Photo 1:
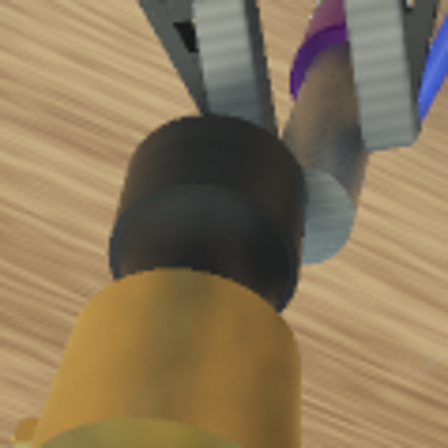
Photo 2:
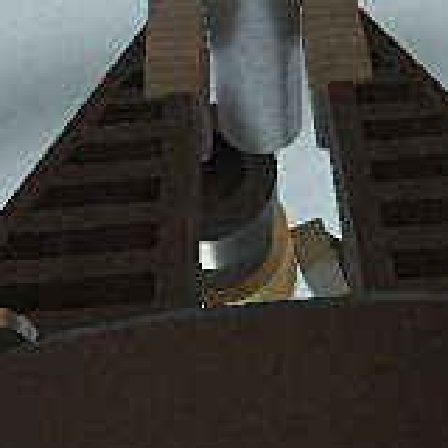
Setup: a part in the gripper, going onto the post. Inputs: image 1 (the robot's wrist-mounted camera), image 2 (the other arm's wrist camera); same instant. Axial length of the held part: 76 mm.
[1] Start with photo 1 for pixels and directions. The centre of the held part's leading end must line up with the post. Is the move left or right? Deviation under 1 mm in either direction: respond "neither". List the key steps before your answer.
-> Leading end at (216, 193), post at (303, 217)
Gap along the axis ≈ 2.9 mm
Pushed straight on, it lands at (220, 184)
Its miss has a component of 88.7 px left
Scale that way ≈ 8.8 px/mm
Offset = 88.7 / 8.8 = 10.1 mm
Final answer: Right
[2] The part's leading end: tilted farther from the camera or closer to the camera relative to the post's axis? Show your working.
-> If it were straight, the part would be seen about 23° from end-on
It's seen about 37° from end-on
Its tail end leans 37 - 23 = 14° farther from the camera, so its leading end points closer to the camera
Final answer: Closer
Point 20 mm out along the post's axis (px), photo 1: (279, 291)
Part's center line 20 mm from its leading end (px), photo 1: (194, 313)
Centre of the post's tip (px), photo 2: (261, 120)
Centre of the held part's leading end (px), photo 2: (201, 168)
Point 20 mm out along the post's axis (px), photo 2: (268, 206)
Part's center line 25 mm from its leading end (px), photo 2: (214, 229)
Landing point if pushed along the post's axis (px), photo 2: (199, 155)
